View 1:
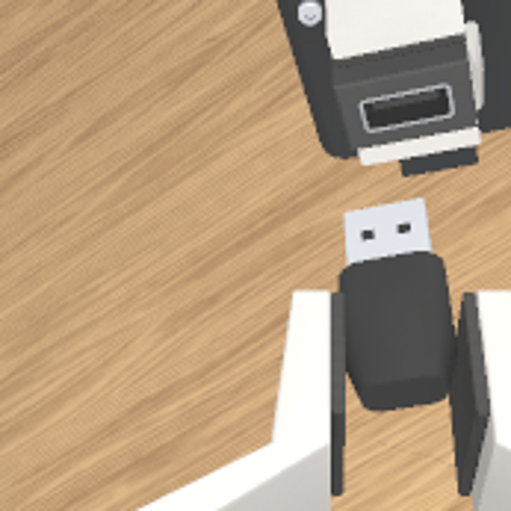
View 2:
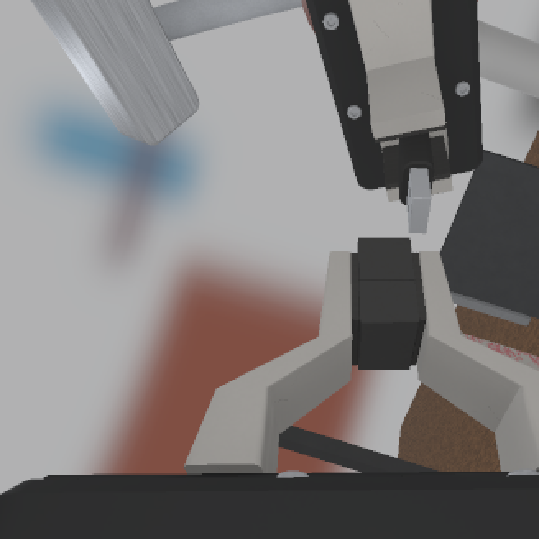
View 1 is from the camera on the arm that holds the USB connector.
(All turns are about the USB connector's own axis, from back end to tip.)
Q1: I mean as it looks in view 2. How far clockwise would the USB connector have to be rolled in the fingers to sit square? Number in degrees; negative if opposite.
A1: -13

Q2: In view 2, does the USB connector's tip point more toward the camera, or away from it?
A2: toward
